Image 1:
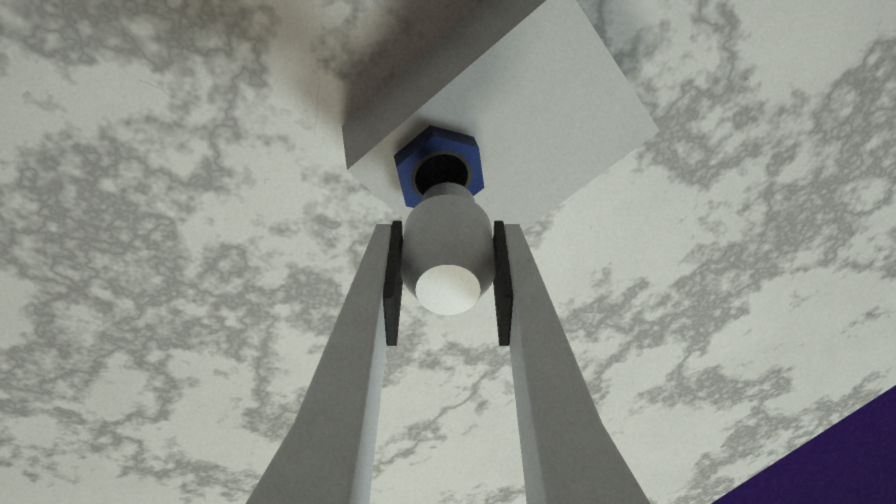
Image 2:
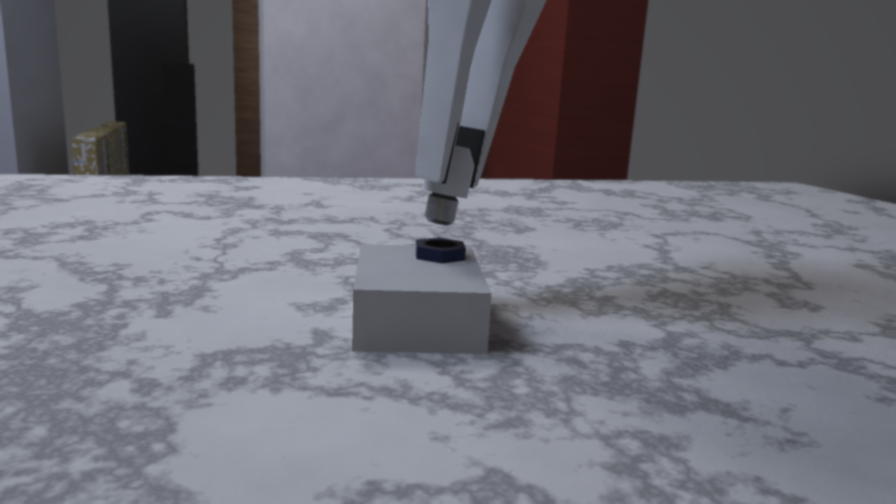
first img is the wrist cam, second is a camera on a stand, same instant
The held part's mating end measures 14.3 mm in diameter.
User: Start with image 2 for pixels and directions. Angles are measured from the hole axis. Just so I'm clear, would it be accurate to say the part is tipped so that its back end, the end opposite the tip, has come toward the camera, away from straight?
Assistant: No
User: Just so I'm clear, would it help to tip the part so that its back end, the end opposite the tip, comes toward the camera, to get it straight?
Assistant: Yes
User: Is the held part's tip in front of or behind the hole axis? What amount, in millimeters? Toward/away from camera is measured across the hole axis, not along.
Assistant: Behind, 1 mm
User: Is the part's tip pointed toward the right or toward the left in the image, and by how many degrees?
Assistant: Toward the left, 8.9°
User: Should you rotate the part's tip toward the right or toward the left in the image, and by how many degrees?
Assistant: Toward the right, 8.9°
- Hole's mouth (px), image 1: (441, 177)
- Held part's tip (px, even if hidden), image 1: (448, 202)
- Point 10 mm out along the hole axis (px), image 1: (448, 198)
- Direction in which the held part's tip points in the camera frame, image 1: [0.00, -0.58, 0.81]
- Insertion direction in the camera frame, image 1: [-0.19, -0.62, 0.76]
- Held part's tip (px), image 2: (438, 223)
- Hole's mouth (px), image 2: (440, 243)
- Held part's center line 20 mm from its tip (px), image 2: (447, 180)
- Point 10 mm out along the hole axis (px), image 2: (441, 222)
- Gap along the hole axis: 9 mm
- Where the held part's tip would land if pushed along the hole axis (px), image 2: (437, 243)
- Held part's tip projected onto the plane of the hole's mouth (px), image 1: (441, 183)
